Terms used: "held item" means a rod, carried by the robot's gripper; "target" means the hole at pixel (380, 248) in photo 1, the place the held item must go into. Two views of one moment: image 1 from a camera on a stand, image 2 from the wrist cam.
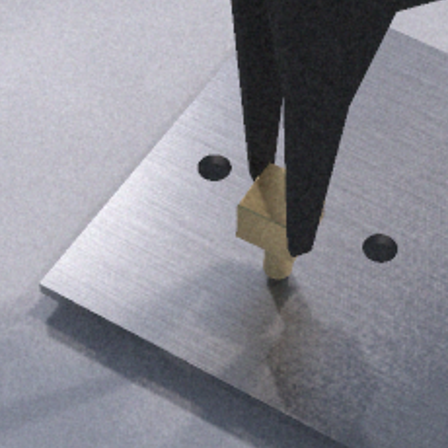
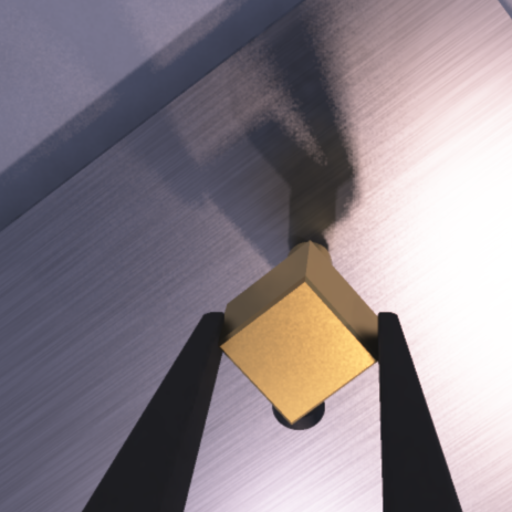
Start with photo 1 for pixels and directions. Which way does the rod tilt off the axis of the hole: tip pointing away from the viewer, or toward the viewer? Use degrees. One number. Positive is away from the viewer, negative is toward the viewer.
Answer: 0
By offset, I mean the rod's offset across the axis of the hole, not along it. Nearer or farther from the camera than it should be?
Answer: nearer
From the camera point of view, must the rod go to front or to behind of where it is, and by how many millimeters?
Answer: To behind, 11.0 mm
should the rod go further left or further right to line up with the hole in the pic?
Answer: further right
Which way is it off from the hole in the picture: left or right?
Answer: Left
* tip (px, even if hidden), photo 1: (277, 269)
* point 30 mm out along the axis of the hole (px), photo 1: (389, 176)
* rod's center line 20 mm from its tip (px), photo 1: (280, 222)
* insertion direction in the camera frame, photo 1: [-0.05, 0.64, 0.76]
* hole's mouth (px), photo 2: (298, 406)
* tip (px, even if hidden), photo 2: (309, 260)
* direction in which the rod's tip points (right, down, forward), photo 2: [0.00, -0.25, 0.97]
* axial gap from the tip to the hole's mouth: 1.6 mm
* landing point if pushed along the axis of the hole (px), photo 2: (309, 257)
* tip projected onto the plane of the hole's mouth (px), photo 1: (277, 273)
